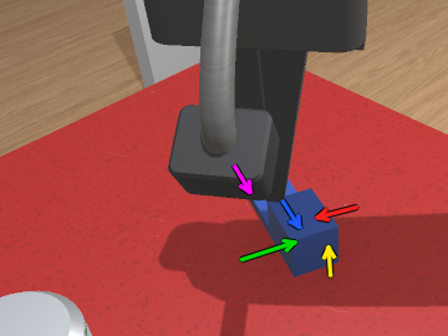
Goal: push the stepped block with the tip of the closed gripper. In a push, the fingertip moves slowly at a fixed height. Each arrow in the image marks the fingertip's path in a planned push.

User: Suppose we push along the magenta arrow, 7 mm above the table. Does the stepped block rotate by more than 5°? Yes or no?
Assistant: No
